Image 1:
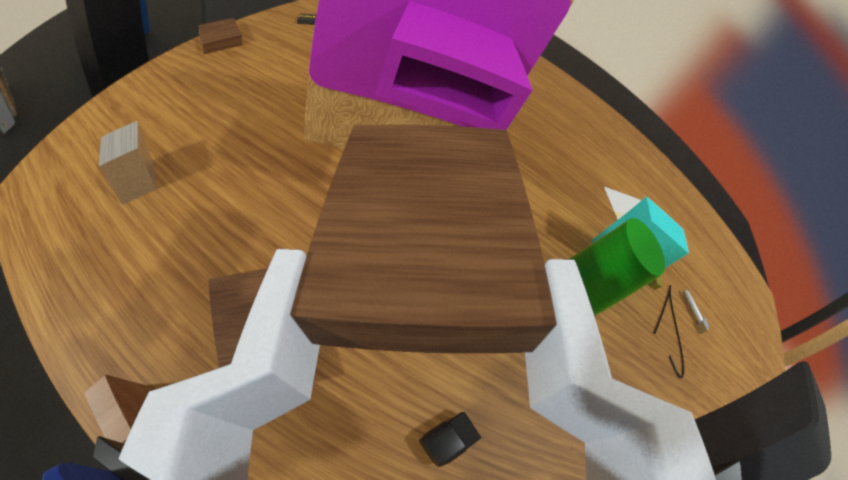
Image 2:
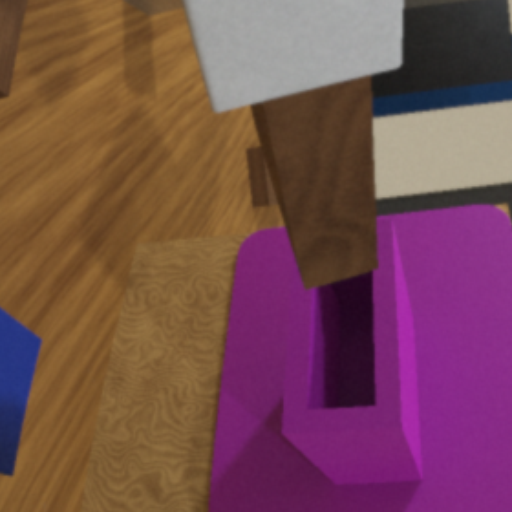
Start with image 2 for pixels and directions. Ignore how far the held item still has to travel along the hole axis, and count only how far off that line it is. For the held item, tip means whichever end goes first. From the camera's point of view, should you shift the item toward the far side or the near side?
The near side
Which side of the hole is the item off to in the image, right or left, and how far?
Right, 3.9 mm
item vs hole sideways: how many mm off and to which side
3.9 mm, right
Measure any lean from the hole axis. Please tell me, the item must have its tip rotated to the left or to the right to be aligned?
To the right.
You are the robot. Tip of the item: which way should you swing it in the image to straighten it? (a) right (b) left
a
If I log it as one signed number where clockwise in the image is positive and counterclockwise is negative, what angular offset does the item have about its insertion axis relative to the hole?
-18°
